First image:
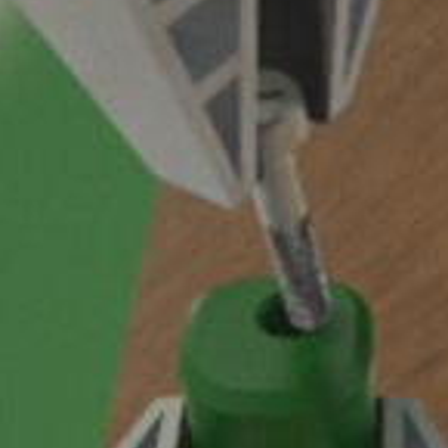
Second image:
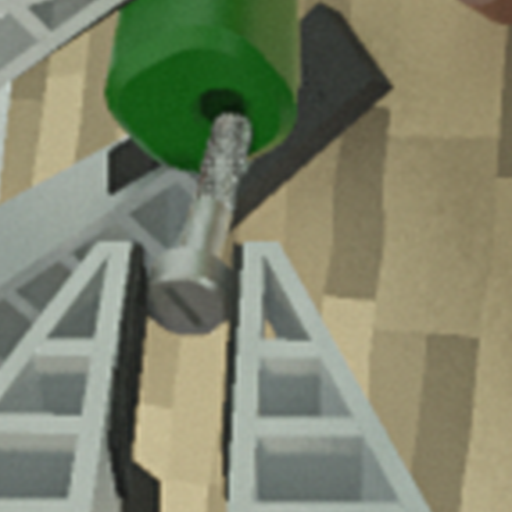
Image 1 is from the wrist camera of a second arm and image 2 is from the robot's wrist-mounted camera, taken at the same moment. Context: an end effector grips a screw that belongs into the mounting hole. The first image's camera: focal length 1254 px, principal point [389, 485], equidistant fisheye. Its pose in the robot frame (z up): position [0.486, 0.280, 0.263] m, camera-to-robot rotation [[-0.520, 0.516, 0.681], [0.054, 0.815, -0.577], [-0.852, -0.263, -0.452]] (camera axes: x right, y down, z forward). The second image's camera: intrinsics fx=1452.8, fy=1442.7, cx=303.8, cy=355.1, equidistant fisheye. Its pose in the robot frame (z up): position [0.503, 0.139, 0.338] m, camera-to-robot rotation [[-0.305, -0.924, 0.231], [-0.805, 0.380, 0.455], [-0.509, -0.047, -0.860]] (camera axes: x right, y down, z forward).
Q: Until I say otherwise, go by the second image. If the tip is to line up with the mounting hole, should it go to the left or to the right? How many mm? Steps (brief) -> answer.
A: Tip at [233, 128], mounting hole at [222, 111]
Gap along the axis ≈ 0.4 mm
Pushed straight in, it lands at [233, 126]
Its miss has a component of 12.0 px to the right
Scale that way ≈ 10.19 px/mm
Offset = 12.0 / 10.19 = 1.2 mm
Answer: Left, 1.2 mm

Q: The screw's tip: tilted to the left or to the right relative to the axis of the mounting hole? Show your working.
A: Tip at [233, 128]
20 mm back along its center line: [197, 262]
If it were straight, that would be at [223, 274]
The difference has a component of 26.8 px to the left
At about 11.31 px/mm, that's 26.8 / 11.31 = 2.4 mm
Its rear end leans asin(2.4 / 20) = 7° that way, so its tip points to the right
Answer: Right

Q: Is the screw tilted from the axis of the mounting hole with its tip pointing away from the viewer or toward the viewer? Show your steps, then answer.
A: If it were straight, the screw would be seen about 41° from end-on
It's seen about 38° from end-on
Its rear end leans 41 - 38 = 3° toward the viewer, so its tip points away from the viewer
Answer: Away

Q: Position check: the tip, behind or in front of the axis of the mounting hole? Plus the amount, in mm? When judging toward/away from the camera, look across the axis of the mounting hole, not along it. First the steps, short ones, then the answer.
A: The second image: tip at [233, 128], mounting hole at [222, 111]
The first image: tip at [310, 312], mounting hole at [287, 314]
Let g be the gap along the axis, d the offset away from the second image's camera, and s the offset to the right in the second image
s ≈ 1.2 mm
In the second image it looks 1.7 mm out along the axis: 0.64 g + 0.77 d = 1.7
In the first image it looks -0.1 mm out along the axis: 0.69 g - 0.52 d + 0.51 s = -0.1
Solving: g = 0.4 mm, d = 1.9 mm
Answer: Behind, 1.9 mm
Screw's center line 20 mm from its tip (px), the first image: [266, 153]
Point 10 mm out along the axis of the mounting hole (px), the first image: [279, 234]
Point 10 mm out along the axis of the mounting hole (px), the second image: [217, 179]
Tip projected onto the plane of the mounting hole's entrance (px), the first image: [310, 315]

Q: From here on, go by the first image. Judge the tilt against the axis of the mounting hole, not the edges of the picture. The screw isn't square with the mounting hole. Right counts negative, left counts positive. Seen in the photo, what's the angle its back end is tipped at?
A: 7°

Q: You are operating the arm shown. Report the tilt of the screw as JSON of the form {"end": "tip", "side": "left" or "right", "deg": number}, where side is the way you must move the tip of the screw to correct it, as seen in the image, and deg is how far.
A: {"end": "tip", "side": "left", "deg": 7}
